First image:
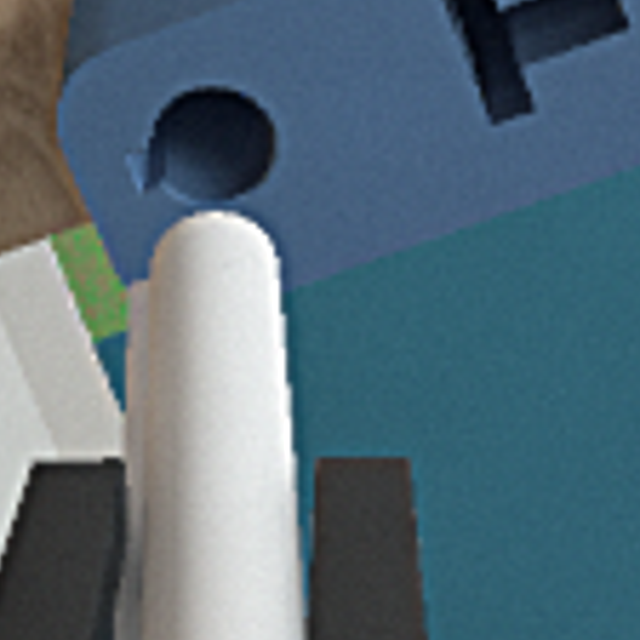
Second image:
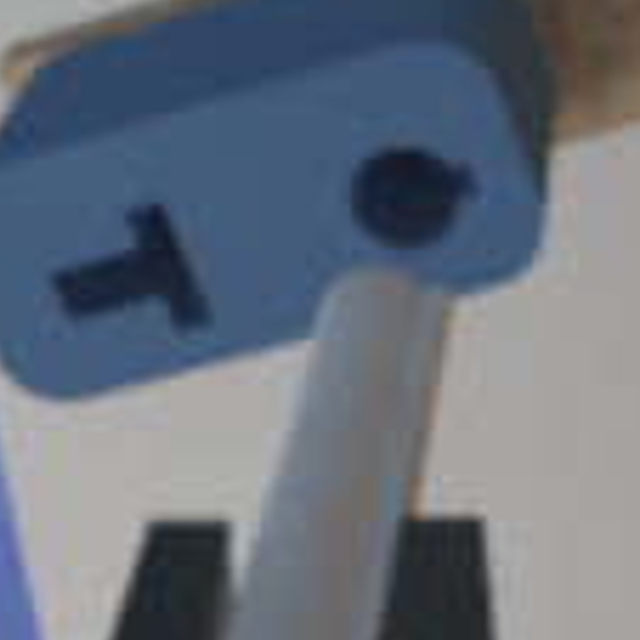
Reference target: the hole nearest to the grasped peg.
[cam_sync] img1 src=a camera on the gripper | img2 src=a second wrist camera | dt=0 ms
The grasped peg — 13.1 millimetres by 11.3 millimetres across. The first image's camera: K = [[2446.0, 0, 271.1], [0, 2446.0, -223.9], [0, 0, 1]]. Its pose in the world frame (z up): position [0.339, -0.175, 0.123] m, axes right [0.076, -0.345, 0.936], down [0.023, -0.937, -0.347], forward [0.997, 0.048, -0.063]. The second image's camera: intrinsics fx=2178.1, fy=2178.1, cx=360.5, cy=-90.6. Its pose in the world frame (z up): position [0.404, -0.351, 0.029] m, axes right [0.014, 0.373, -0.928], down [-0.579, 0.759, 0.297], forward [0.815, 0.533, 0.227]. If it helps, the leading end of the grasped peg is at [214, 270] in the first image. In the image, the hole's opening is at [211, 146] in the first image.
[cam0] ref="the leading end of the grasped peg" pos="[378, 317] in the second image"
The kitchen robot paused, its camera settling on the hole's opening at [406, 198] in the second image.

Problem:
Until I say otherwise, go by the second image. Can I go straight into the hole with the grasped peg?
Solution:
Yes. It's lined up and straight, so guide it straight in.
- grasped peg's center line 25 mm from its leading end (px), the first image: [218, 414]
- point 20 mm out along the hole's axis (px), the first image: [213, 235]
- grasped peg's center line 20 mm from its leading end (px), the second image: [351, 427]
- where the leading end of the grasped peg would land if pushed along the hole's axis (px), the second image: [406, 197]
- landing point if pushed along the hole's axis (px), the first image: [211, 148]
